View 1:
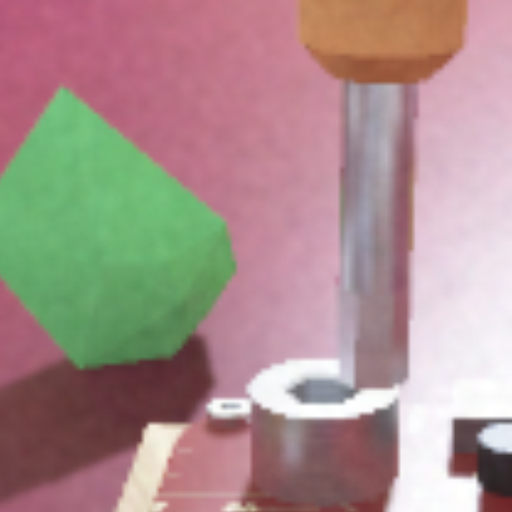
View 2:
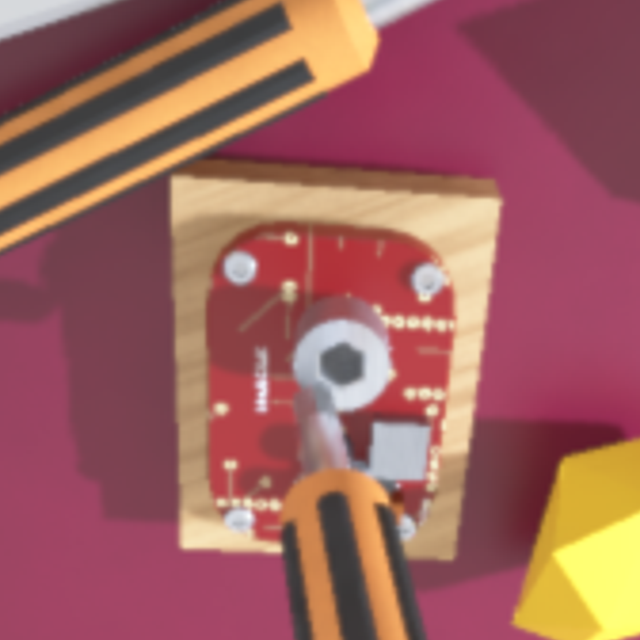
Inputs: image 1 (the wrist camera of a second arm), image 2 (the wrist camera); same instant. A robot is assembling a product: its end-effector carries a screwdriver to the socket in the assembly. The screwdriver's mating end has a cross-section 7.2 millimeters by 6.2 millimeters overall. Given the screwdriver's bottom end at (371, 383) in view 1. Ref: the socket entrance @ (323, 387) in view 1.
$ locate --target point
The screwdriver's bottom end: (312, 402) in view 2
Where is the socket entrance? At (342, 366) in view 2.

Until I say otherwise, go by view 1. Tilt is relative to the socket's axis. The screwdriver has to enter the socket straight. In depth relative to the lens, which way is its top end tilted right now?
Away from the lens
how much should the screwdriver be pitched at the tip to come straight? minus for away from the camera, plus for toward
-6°
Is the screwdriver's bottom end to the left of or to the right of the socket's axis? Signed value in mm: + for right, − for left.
5
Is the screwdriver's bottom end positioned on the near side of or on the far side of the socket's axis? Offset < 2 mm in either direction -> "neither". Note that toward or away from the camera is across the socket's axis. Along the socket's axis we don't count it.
near side
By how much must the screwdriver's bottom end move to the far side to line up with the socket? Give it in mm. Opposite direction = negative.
5
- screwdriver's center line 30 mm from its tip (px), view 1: (380, 75)
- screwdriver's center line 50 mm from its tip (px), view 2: (349, 586)
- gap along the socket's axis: 2 mm
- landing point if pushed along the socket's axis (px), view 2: (312, 394)
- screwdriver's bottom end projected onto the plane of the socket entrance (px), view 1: (371, 407)
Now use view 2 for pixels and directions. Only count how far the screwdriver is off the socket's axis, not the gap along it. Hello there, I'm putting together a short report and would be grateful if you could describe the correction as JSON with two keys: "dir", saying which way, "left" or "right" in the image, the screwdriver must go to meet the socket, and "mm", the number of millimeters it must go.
{"dir": "right", "mm": 5}
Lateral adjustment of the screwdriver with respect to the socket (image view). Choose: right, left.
Right
